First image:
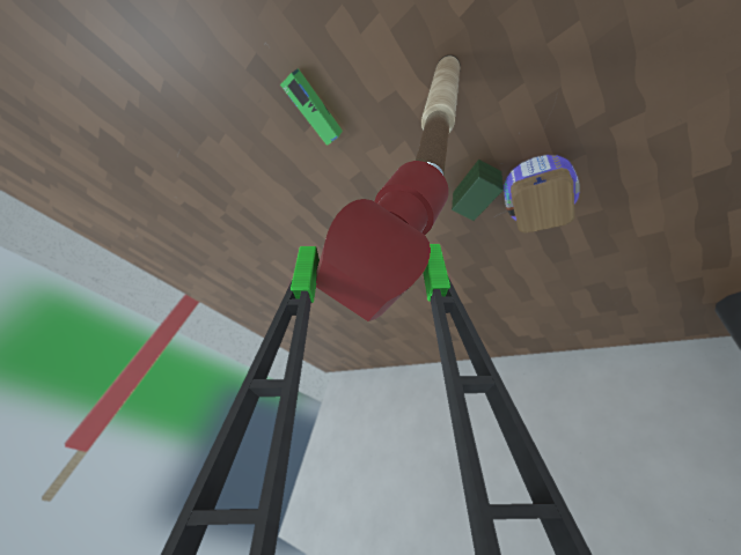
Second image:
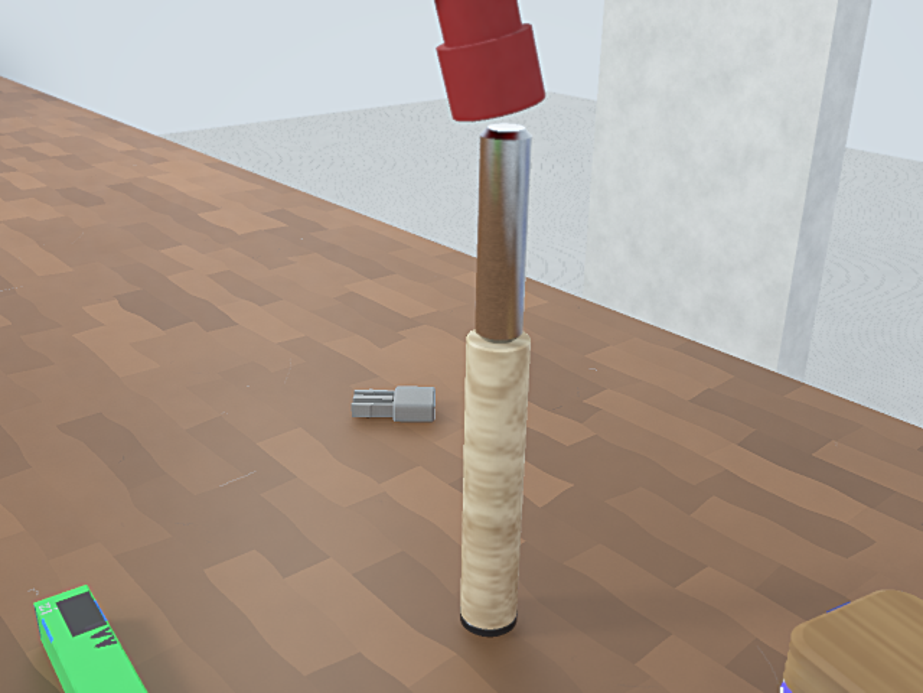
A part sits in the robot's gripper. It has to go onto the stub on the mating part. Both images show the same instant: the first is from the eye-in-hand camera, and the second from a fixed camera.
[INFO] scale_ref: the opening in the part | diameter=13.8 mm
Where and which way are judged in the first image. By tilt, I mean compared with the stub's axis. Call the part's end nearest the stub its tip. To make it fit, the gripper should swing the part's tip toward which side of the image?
Left

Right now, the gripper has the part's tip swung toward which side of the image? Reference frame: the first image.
Right

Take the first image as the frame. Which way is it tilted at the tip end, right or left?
right

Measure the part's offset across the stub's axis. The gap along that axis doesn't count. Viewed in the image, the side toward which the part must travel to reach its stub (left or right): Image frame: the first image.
Right

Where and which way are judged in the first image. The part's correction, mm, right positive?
2.0 mm

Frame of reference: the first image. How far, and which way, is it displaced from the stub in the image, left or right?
2.0 mm left

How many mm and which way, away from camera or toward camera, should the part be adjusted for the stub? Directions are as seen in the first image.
1.3 mm toward the camera.

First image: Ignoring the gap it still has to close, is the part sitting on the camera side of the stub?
No
